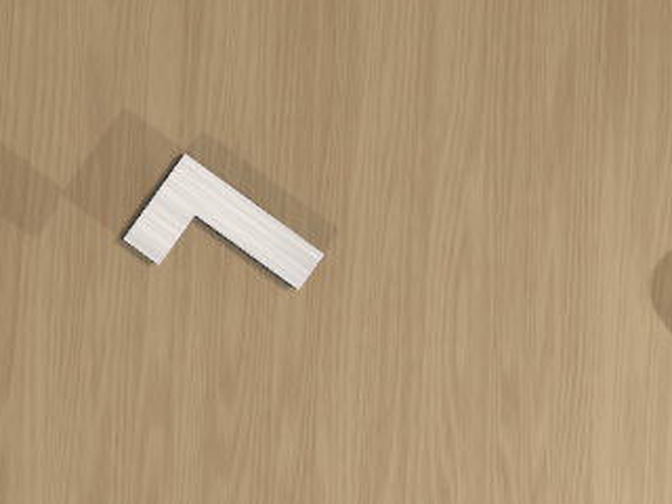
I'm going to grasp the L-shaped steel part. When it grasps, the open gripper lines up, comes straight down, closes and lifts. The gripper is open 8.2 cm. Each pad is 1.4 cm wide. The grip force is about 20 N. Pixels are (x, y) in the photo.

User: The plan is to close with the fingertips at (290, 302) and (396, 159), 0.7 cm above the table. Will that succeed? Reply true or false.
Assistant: false
